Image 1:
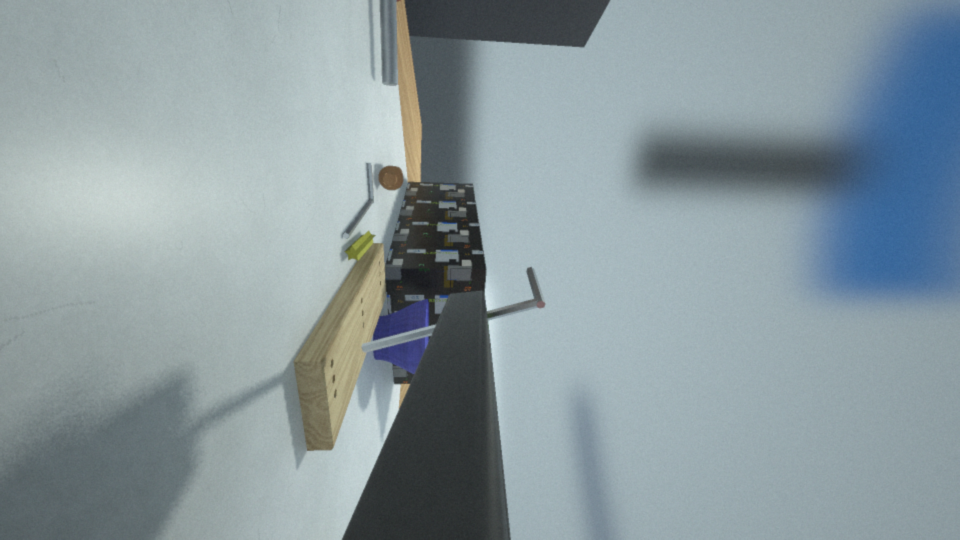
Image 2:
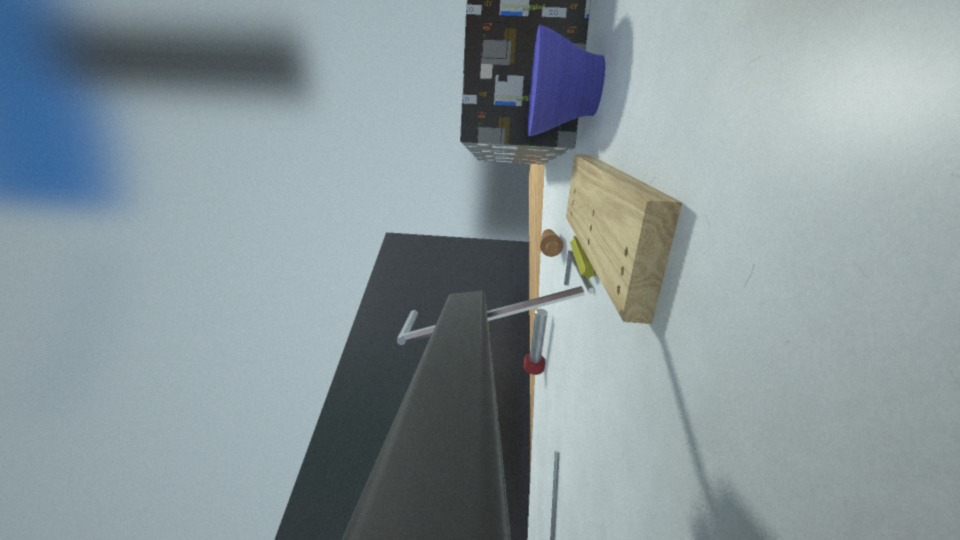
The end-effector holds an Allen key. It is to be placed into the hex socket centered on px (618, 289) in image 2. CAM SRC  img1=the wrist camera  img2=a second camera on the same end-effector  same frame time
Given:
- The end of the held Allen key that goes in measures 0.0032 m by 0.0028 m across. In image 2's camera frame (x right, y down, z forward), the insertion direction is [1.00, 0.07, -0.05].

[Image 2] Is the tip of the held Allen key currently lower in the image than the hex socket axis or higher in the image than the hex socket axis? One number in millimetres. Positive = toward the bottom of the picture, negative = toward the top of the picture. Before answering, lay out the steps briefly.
Tip at (583, 290), hex socket at (618, 289)
Gap along the axis ≈ 9.7 mm
Pushed straight in, it lands at (613, 292)
Its miss has a component of 3.2 px toward the bottom of the picture
Scale that way ≈ 3.13 px/mm
Offset = 3.2 / 3.13 = 1.0 mm
Answer: 1.0
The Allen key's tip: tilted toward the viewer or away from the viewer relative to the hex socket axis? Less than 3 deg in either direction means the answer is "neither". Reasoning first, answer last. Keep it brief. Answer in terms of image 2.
If it were straight, the Allen key would be seen about 77° from end-on
It's seen about 82° from end-on
Its back end leans 82 - 77 = 5° away from the viewer, so its tip points toward the viewer
Answer: Toward
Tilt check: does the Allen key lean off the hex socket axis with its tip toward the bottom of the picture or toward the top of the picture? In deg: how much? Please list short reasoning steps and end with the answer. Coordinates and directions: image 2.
Tip at (583, 290)
50 mm back along its center line: (438, 329)
If it were straight, that would be at (432, 279)
The difference has a component of 49.5 px toward the bottom of the picture
At about 2.97 px/mm, that's 49.5 / 2.97 = 16.7 mm
Its back end leans asin(16.7 / 50) = 20° that way, so its tip points toward the top of the picture
Answer: Up, 20 deg
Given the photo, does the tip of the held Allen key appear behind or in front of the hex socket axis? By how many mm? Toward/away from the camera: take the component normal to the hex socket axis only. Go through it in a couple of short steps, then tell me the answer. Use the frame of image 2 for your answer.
Image 2: tip at (583, 290), hex socket at (618, 289)
Image 1: tip at (363, 348), hex socket at (332, 363)
Let g be the gap along the axis, d the offset away from image 2's camera, and s the offset downward in image 2
s ≈ 1.0 mm
In image 2 it looks 10.8 mm out along the axis: 0.95 g + 0.3 d = 10.8
In image 1 it looks -5.0 mm across the axis (down is positive): -0.87 d - 0.5 s = -5.0
Solving: g = 9.7 mm, d = 5.2 mm
Answer: Behind, 5.2 mm
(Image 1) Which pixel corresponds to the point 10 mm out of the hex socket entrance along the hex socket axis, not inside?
(362, 363)
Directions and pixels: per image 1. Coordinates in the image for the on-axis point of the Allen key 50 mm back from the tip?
(501, 312)
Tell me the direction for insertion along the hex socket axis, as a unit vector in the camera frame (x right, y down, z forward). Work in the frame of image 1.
[-1.00, -0.02, -0.08]
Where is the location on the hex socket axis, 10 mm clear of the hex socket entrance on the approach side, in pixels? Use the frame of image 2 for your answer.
(586, 287)
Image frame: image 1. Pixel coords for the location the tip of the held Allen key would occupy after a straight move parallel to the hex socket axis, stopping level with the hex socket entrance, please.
(334, 348)
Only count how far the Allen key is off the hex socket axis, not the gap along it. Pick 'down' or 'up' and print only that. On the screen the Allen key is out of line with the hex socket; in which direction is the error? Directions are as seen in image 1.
up
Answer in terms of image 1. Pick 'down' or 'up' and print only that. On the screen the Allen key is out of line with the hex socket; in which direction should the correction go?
down
